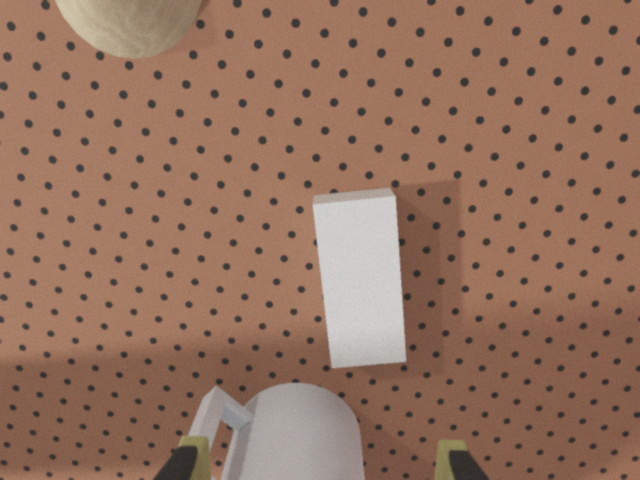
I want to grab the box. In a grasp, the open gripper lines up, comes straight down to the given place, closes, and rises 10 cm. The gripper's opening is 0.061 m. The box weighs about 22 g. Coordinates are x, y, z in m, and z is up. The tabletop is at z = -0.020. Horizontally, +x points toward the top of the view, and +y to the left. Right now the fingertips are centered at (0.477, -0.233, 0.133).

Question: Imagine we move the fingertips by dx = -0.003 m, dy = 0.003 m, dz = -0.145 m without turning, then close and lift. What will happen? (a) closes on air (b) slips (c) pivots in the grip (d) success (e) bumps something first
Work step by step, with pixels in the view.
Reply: Open fingertips: (265, 276) and (375, 277)
Their height above the table: 0.008 m
Way in: a finger hits the box at (388, 301).
Answer: e

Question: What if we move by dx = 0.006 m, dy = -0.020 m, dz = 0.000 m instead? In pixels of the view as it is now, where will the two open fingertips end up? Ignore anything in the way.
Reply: (283, 443) and (511, 447)

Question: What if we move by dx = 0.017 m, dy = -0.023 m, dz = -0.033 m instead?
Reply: (301, 345) and (489, 348)

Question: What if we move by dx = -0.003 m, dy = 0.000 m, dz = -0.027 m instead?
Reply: (229, 408) and (416, 411)

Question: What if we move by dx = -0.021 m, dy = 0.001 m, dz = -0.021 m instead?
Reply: (227, 467) and (415, 471)

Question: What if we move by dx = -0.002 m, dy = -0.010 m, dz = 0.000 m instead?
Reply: (245, 467) and (470, 470)
